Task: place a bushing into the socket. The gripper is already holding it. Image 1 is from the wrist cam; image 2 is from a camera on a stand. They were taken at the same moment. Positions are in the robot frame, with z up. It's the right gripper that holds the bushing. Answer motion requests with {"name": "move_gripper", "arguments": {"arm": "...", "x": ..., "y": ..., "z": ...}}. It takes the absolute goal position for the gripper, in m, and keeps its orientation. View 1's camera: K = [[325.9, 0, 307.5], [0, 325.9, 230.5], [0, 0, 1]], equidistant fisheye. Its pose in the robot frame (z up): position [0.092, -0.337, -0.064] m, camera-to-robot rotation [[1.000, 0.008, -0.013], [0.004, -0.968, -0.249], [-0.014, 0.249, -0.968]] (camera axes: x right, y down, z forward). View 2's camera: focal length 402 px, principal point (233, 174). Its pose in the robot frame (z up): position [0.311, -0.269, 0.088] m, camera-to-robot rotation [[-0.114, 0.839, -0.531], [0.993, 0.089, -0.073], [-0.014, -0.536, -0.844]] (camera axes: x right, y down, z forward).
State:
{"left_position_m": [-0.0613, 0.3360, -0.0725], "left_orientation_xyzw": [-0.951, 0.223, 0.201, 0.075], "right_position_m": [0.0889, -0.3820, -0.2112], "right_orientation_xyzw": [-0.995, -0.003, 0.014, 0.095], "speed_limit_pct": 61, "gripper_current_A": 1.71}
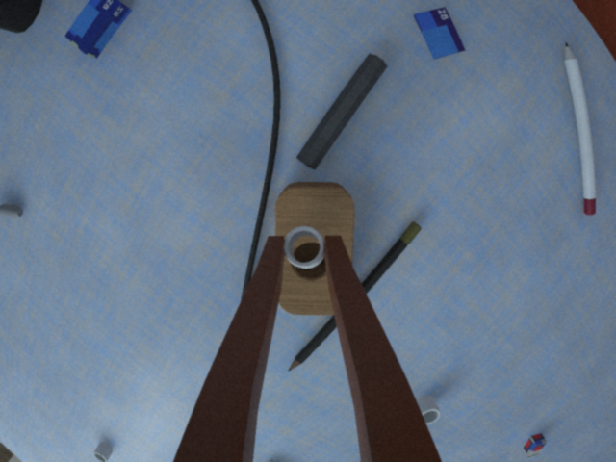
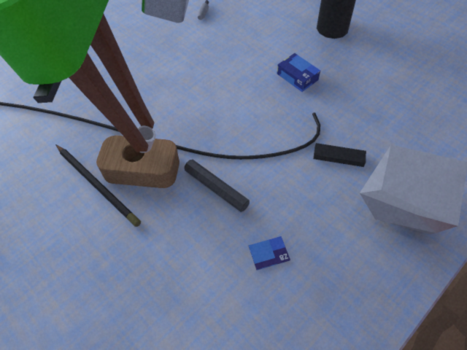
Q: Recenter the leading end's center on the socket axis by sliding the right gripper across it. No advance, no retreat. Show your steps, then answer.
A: Now at [0.0889, -0.3820, -0.2112]
Move by [0.0025, -0.0101, 0.0000]
x: 0.0889 + 0.0025 = 0.0914
y: -0.3820 - 0.0101 = -0.3921
z: -0.2112 + 0.0000 = -0.2112
Answer: {"name": "move_gripper", "arguments": {"arm": "right", "x": 0.0914, "y": -0.3921, "z": -0.2112}}

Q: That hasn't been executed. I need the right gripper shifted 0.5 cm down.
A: {"name": "move_gripper", "arguments": {"arm": "right", "x": 0.0889, "y": -0.3820, "z": -0.2162}}
